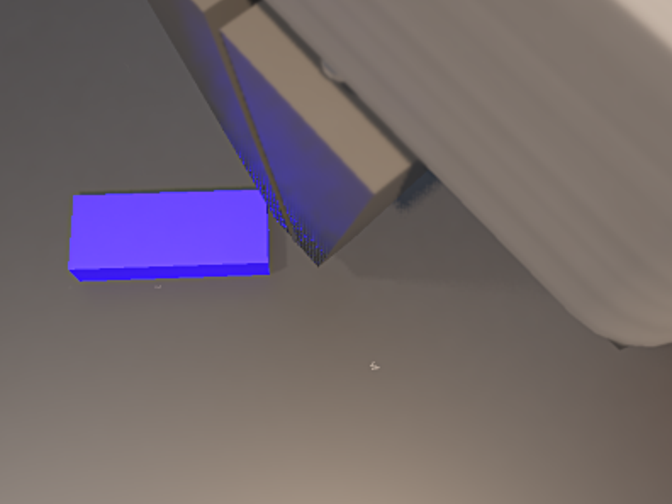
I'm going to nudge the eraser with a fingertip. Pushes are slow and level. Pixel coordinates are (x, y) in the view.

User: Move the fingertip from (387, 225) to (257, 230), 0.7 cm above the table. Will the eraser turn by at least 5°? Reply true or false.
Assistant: false

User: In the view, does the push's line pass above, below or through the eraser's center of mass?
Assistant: Through it

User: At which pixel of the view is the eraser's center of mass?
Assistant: (172, 235)

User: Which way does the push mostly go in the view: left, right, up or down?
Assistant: left
